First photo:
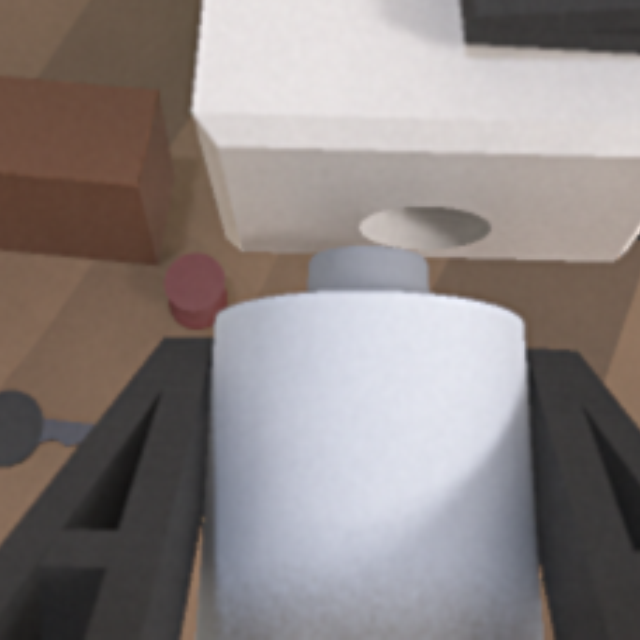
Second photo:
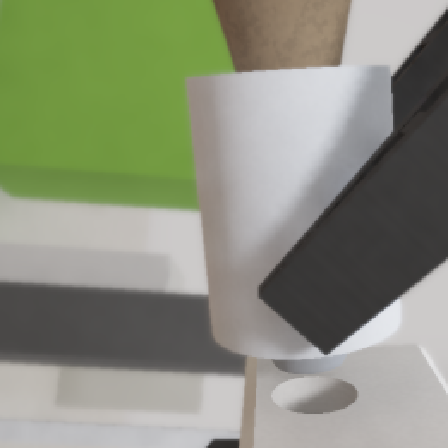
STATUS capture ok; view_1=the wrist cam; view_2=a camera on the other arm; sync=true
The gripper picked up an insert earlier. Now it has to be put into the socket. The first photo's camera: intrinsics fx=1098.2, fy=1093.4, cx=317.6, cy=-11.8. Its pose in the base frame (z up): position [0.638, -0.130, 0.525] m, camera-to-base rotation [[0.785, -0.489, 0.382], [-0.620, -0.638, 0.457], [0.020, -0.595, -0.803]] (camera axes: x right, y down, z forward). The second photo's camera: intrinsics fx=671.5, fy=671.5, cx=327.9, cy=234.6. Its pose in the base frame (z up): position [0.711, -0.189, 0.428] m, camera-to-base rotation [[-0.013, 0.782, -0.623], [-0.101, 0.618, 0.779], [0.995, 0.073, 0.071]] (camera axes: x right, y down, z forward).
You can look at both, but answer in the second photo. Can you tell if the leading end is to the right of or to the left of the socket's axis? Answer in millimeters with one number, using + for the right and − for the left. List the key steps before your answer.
Leading end at (309, 359), socket at (314, 393)
Gap along the axis ≈ 2.9 mm
Pushed straight in, it lands at (309, 378)
Its miss has a component of 4.8 px to the left
Scale that way ≈ 7.26 px/mm
Offset = 4.8 / 7.26 = 0.7 mm
Final answer: -0.7

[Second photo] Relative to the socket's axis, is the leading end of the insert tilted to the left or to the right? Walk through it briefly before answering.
Leading end at (309, 359)
30 mm back along its center line: (294, 145)
If it were straight, that would be at (306, 144)
The difference has a component of 12.3 px to the left
At about 7.63 px/mm, that's 12.3 / 7.63 = 1.6 mm
Its rear end leans asin(1.6 / 30) = 3° that way, so its leading end points to the right
Final answer: Right

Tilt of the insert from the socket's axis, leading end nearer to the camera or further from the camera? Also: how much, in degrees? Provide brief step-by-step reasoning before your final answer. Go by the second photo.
If it were straight, the insert would be seen about 68° from end-on
It's seen about 67° from end-on
Its rear end leans 68 - 67 = 1° nearer to the camera, so its leading end points further from the camera
Final answer: 1° further

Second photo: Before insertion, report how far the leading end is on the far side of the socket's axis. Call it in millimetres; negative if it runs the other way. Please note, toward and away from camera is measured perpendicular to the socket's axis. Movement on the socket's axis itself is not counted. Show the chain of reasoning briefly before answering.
The second photo: leading end at (309, 359), socket at (314, 393)
The first photo: leading end at (368, 260), socket at (425, 229)
Let g be the gap along the axis, d the offset away from the second photo's camera, and s the offset to the right in the second photo
s ≈ -0.7 mm
In the second photo it looks 4.7 mm out along the axis: 0.91 g + 0.42 d = 4.7
In the first photo it looks -5.0 mm across the axis (right is positive): -0.99 d + 0.13 s = -5.0
Solving: g = 2.9 mm, d = 5.0 mm
Final answer: 5.0

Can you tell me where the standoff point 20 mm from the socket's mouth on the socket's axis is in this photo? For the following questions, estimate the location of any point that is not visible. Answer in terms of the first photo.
(429, 473)

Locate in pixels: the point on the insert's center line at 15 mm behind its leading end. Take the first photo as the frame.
(368, 444)

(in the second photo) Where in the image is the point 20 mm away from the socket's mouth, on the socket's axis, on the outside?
(312, 248)

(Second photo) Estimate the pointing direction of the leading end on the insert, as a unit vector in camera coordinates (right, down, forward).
[0.06, 0.97, 0.22]

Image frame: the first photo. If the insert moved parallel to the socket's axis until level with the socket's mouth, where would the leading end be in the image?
(368, 228)

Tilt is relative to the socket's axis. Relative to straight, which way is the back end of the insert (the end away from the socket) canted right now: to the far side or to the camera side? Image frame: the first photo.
Far side

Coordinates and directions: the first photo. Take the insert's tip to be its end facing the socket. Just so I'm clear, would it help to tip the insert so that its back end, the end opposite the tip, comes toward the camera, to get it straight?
Yes

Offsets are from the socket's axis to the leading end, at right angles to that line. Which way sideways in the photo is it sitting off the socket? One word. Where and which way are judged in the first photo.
left
